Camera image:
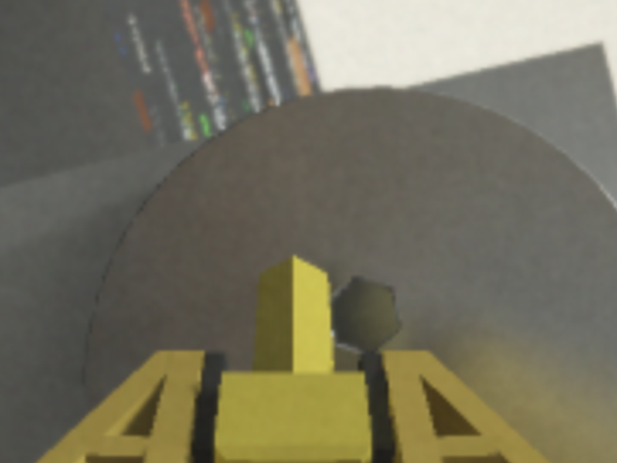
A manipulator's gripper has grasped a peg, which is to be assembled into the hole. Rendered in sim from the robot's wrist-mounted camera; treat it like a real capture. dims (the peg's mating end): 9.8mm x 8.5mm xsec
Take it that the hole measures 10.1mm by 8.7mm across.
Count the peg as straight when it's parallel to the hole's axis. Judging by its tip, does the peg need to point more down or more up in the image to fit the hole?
down
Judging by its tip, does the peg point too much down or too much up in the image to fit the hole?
up
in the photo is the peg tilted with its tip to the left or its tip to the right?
left
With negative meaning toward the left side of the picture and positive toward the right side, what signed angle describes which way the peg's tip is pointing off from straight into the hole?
-10°
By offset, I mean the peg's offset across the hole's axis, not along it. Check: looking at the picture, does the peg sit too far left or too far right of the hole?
Too far left
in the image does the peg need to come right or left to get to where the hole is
right
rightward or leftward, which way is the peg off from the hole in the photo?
leftward
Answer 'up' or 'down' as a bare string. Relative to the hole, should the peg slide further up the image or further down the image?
down
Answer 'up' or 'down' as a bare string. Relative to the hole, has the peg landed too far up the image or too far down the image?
up
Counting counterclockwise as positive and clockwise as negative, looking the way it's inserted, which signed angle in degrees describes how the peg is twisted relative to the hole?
-14°
